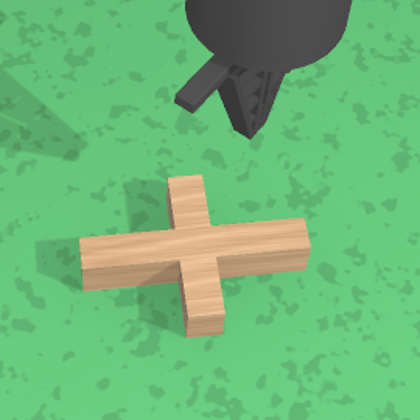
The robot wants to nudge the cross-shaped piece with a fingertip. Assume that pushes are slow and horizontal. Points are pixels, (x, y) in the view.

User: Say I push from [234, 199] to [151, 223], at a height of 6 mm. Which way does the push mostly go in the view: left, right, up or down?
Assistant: left

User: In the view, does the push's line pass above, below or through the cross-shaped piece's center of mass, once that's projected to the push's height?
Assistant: Above it

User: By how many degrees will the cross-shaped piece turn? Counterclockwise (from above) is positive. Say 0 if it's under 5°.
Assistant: 41
